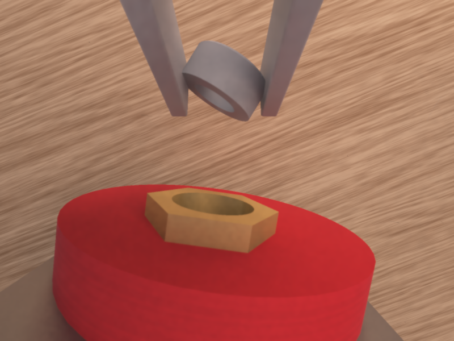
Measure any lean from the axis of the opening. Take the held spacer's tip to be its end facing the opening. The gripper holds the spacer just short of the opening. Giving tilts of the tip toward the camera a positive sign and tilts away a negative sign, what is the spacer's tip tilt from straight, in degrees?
+6°
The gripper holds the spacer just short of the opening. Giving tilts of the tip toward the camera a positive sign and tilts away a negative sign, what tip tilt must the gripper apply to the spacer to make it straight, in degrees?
-6°
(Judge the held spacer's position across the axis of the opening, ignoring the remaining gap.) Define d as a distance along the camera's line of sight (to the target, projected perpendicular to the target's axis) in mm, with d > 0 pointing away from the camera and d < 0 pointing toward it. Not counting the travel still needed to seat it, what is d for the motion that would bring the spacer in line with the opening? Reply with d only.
-5.0
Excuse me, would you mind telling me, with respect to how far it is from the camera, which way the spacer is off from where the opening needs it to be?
Too far from the camera
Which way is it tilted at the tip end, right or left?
left
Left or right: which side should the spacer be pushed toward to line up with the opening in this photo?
right
